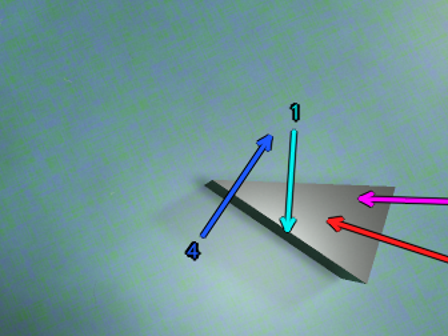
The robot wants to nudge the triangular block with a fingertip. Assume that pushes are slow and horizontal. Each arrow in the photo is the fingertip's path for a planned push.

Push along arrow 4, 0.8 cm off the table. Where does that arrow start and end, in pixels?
From (203, 235) to (269, 137)

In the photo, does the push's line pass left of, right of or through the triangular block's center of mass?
Left of it

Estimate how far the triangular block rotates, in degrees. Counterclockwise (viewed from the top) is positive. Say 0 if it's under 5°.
-51
